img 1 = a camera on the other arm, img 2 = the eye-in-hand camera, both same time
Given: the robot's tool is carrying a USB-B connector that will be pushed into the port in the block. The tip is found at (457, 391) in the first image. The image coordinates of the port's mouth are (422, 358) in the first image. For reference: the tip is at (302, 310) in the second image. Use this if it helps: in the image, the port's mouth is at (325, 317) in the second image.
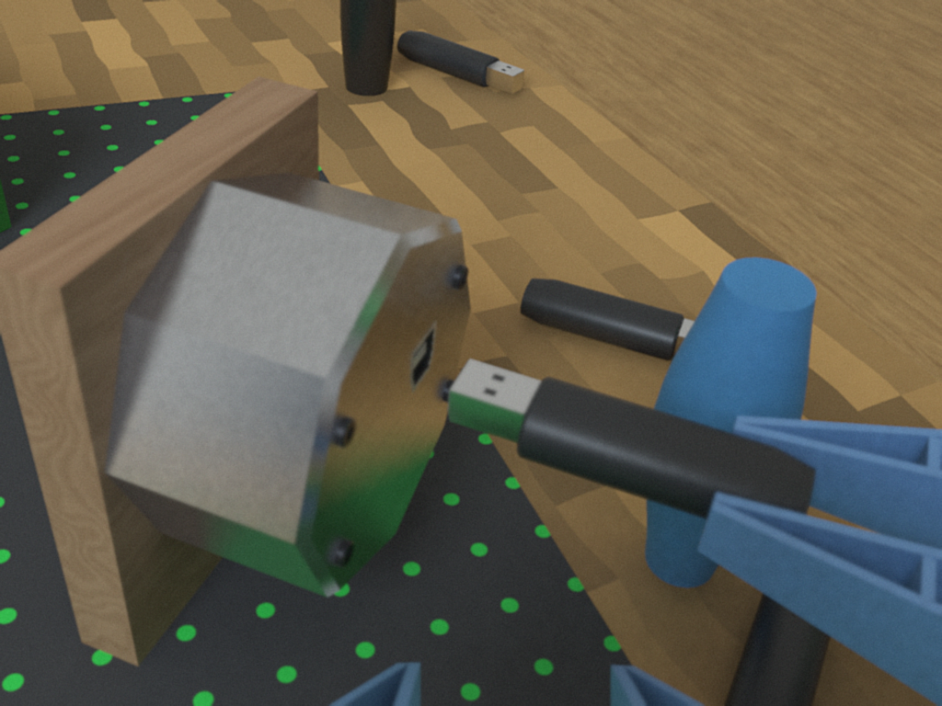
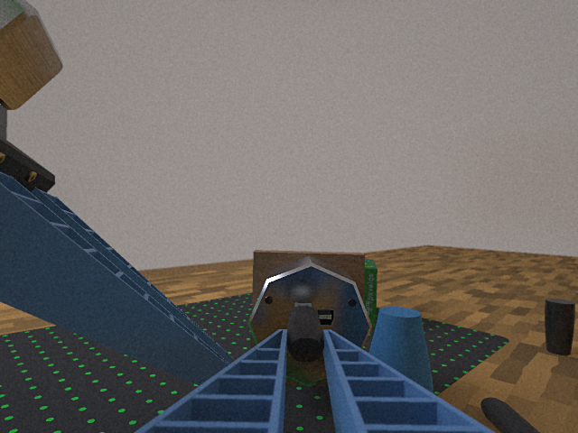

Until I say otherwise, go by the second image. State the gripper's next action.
Shift the USB-B connector 10.4 mm right and 8.6 mm to the far side. Then push it straight in.
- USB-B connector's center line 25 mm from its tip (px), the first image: (615, 442)
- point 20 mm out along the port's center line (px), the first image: (535, 394)
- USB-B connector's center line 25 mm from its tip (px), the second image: (304, 325)
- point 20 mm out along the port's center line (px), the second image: (328, 329)
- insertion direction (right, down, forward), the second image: [0.02, -0.01, 1.00]
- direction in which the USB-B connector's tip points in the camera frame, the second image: [0.02, -0.01, 1.00]
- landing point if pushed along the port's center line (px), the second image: (302, 304)
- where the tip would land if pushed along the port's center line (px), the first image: (393, 371)

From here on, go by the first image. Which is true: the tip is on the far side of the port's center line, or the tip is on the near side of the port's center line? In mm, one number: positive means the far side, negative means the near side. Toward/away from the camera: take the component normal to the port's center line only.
-13.1

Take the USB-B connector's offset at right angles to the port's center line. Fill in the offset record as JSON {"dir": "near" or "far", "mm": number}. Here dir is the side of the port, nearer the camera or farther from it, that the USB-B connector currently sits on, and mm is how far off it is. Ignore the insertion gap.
{"dir": "near", "mm": 13.1}
